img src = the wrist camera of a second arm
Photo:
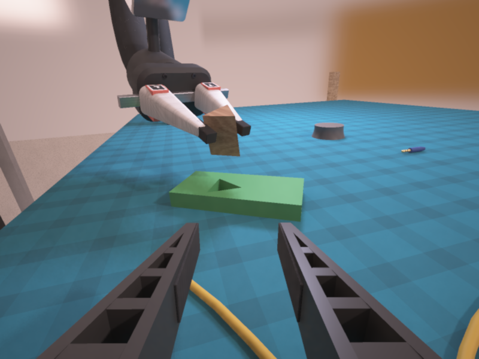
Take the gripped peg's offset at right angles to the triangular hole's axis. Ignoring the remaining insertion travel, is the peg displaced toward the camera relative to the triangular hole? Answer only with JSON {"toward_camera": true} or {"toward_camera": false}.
{"toward_camera": false}
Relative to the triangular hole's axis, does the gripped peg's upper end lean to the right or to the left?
left
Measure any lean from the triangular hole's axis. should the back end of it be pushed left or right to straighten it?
right
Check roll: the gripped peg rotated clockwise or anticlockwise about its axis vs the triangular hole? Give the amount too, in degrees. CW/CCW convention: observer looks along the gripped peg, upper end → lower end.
clockwise, 30.4 degrees
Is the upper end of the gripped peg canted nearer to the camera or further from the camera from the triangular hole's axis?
nearer
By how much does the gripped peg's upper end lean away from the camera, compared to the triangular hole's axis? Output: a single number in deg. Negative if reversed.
-15.4
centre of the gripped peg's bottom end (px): [227, 150]
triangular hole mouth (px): [222, 185]
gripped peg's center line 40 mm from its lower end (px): [221, 112]
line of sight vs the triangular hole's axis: 65.8 degrees
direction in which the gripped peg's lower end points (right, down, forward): [0.11, 0.78, 0.62]
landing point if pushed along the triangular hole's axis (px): [229, 176]
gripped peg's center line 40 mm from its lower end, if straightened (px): [225, 108]
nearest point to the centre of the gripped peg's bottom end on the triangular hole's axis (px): [220, 158]
